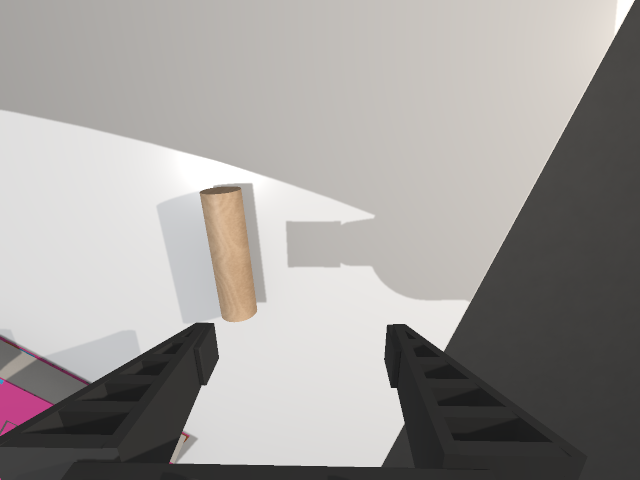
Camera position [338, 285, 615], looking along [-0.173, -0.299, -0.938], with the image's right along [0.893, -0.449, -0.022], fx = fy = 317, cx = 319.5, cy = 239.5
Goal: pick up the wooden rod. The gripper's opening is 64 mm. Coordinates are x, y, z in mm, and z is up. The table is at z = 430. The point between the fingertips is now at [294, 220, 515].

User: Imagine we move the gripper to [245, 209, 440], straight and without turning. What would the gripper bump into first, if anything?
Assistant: Nothing

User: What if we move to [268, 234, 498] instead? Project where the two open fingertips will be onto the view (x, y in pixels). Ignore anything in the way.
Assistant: [162, 313] and [309, 314]

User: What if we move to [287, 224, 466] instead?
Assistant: [231, 280] and [353, 281]
